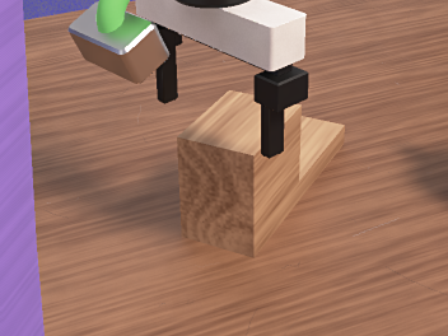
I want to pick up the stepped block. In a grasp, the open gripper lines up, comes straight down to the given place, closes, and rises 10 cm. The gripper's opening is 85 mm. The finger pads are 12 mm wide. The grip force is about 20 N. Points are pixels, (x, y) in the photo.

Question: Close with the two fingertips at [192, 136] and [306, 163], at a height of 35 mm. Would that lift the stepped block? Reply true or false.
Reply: true
